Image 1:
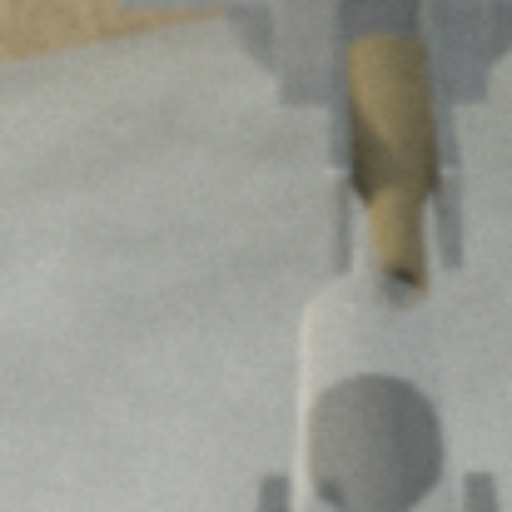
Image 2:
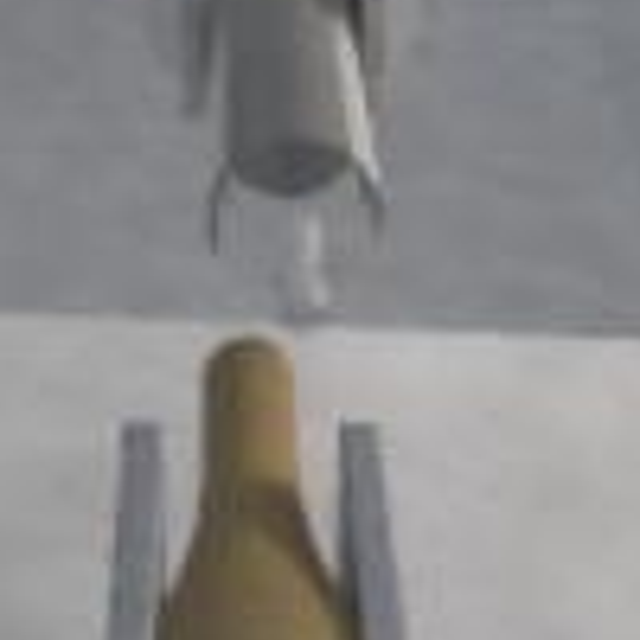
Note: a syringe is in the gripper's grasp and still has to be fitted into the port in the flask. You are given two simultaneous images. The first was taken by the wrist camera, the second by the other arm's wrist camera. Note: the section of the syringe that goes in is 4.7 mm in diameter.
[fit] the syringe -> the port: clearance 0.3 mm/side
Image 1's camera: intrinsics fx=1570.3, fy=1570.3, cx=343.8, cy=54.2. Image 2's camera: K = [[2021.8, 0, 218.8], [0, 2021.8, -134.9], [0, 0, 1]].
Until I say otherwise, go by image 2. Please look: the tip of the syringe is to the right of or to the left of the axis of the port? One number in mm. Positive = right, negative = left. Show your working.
Tip at [302, 317], port at [247, 377]
Gap along the axis ≈ 0.8 mm
Pushed straight in, it lands at [302, 322]
Its miss has a component of 57.6 px right
Scale that way ≈ 10.97 px/mm
Offset = 57.6 / 10.97 = 5.3 mm
Answer: 5.3
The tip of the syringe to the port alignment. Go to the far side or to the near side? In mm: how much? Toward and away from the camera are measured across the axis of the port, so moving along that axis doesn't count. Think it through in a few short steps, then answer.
Image 2: tip at [302, 317], port at [247, 377]
Image 1: tip at [366, 255], port at [401, 286]
Let g be the gap along the axis, d the offset away from image 2's camera, and s the offset to the right in image 2
s ≈ 5.3 mm
In image 2 it looks 5.1 mm out along the axis: 0.51 g - 0.86 d + 0.02 s = 5.1
In image 1 it looks -4.7 mm out along the axis: 0.52 g + 0.85 d - 0.1 s = -4.7
Solving: g = 0.7 mm, d = -5.4 mm
Answer: far side, 5.4 mm
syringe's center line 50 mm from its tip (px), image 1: [374, 477]
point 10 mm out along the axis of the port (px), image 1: [404, 323]
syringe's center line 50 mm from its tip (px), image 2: [285, 100]
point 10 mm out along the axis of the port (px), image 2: [246, 322]
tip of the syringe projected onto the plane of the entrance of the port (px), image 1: [366, 252]
